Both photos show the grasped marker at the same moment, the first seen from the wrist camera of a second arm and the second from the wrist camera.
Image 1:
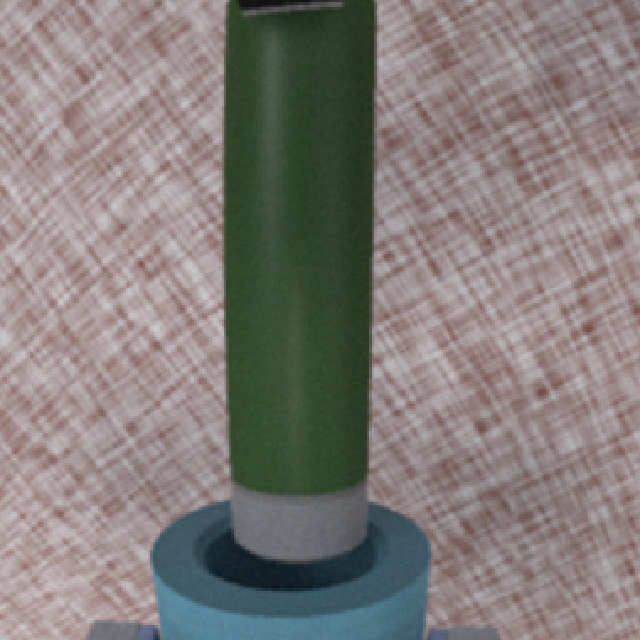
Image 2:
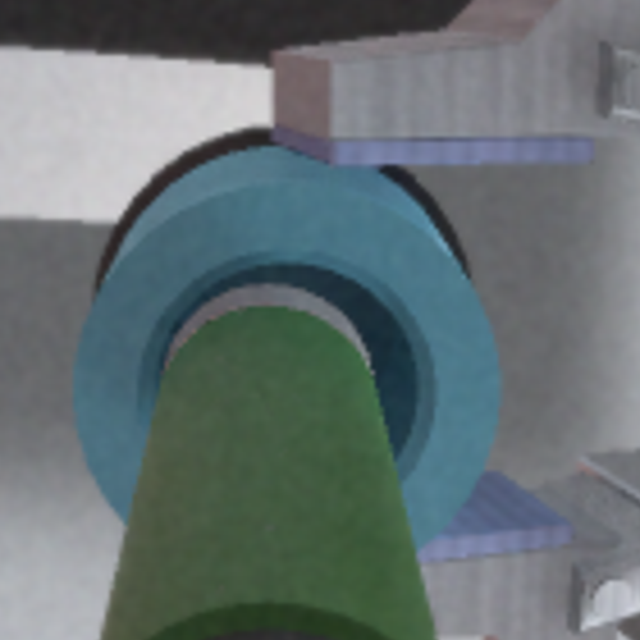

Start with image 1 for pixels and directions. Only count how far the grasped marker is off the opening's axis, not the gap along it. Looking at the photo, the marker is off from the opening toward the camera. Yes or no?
No
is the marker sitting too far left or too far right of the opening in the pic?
too far right
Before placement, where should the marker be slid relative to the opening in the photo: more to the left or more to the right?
It should be slid more to the left.
